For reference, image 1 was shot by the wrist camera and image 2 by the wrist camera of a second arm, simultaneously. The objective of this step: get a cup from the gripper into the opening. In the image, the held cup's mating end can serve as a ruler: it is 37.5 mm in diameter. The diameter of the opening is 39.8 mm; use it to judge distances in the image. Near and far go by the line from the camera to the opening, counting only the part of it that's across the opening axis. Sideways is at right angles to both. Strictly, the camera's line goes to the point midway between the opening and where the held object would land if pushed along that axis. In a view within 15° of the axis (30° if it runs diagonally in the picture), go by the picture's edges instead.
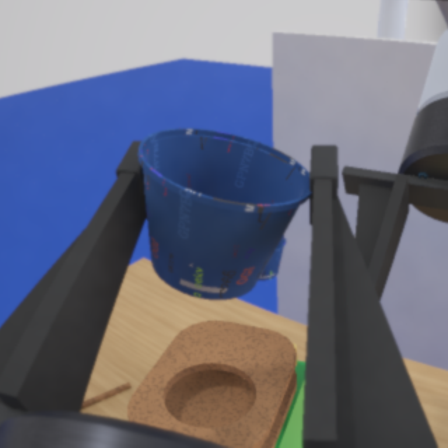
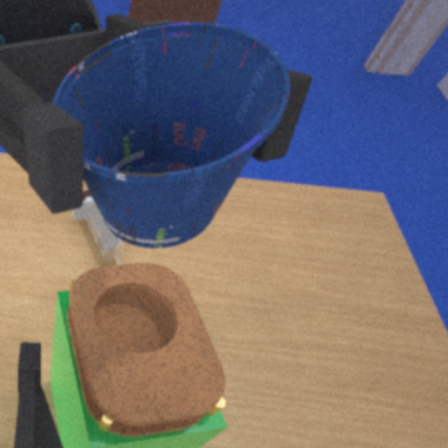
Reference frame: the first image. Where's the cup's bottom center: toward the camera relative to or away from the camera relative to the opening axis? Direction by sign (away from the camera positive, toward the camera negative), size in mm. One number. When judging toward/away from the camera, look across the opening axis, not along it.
-5
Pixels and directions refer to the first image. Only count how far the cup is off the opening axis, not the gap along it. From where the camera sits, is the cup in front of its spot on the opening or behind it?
in front
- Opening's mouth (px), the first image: [209, 393]
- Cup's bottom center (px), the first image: [204, 266]
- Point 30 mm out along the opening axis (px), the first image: [201, 342]
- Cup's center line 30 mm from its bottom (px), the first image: [221, 190]
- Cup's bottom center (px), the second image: [157, 202]
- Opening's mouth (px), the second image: [135, 315]
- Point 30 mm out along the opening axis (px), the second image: [151, 276]
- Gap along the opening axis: 68 mm
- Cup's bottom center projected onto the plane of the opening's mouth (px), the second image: [120, 313]
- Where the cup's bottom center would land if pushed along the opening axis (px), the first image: [222, 400]
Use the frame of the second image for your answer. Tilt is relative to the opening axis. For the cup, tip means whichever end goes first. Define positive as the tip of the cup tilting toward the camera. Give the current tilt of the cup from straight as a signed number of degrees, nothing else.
-10.7
